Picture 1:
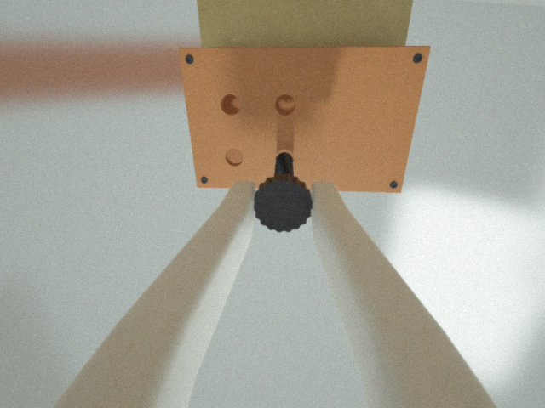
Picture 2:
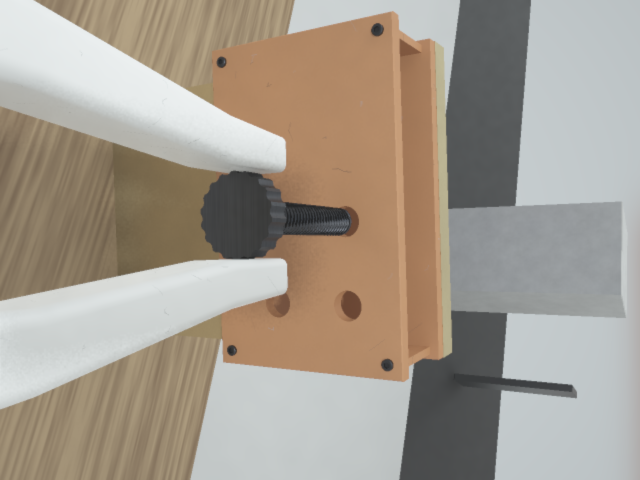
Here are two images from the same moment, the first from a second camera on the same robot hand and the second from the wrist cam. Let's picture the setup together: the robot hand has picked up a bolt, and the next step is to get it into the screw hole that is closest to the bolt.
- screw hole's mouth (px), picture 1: [284, 158]
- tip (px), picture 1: [284, 160]
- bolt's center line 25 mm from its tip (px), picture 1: [283, 176]
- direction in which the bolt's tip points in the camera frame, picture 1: [0.04, -0.46, 0.89]
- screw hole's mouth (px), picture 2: [345, 221]
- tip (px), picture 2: [339, 221]
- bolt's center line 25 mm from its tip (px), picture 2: [302, 219]
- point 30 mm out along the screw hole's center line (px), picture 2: [300, 222]
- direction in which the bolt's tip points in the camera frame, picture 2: [0.50, 0.00, 0.87]
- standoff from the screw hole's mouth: 3.7 mm
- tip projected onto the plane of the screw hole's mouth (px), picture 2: [344, 221]
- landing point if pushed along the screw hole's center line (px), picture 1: [284, 158]
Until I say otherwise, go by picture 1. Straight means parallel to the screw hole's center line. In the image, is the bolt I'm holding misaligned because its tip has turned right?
No
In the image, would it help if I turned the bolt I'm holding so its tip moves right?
Yes
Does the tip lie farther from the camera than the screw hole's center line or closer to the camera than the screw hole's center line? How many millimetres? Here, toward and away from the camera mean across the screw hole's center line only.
0.2 mm closer
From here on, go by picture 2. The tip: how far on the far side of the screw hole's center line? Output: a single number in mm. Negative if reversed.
0.2
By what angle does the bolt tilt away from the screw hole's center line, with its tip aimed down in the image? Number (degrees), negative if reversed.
2
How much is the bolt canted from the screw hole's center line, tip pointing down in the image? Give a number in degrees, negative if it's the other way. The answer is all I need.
2
